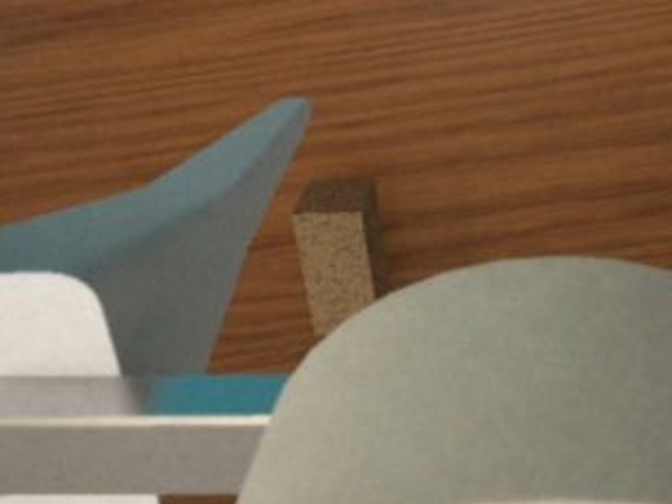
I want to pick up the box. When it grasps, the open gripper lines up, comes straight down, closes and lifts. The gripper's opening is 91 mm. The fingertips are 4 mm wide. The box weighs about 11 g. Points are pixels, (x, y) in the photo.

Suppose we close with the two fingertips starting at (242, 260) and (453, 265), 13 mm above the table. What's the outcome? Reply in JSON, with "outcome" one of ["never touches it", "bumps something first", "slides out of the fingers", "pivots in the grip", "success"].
{"outcome": "success"}
